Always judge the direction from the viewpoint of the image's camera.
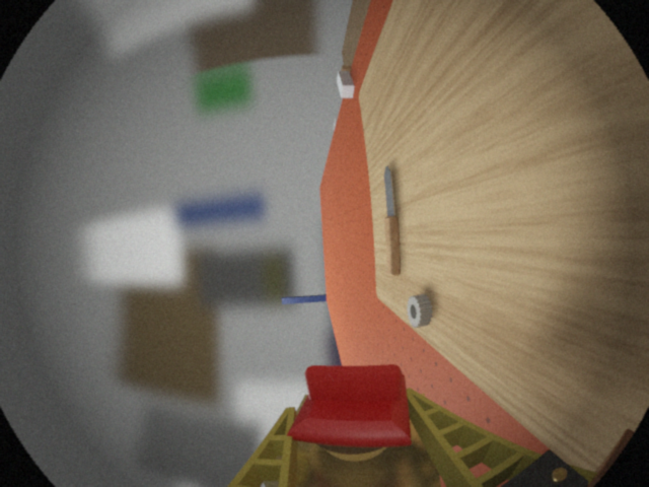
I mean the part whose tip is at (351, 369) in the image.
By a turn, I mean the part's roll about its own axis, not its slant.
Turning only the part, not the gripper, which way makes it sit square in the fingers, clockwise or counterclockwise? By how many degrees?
17° counterclockwise
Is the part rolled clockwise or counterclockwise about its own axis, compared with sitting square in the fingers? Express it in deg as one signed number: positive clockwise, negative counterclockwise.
17
